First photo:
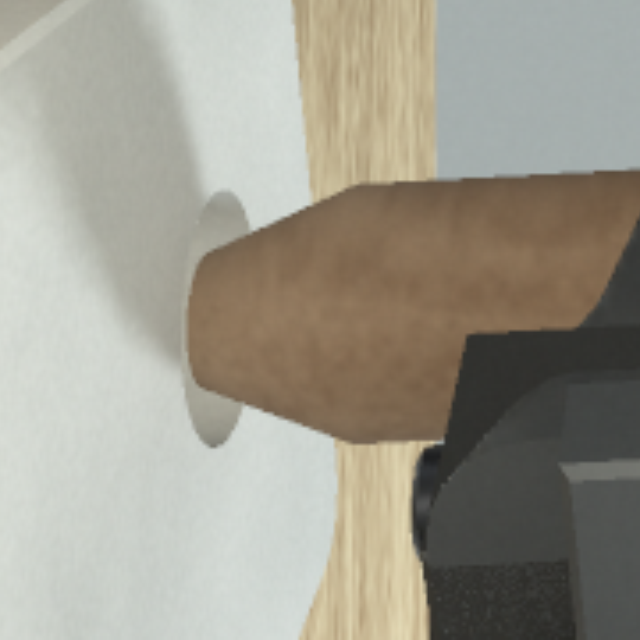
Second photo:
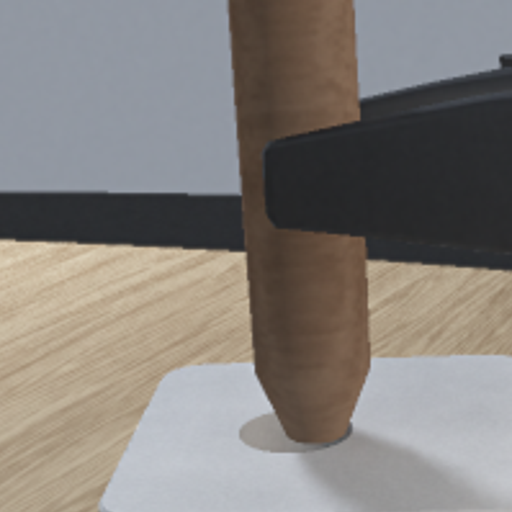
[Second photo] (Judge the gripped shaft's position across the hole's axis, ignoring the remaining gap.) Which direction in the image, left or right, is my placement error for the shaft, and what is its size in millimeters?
Right, 3.9 mm

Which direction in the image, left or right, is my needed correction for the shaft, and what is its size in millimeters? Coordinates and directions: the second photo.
Left, 3.9 mm

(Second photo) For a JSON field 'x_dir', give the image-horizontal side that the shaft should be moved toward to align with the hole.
left

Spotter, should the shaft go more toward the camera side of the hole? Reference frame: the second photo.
No
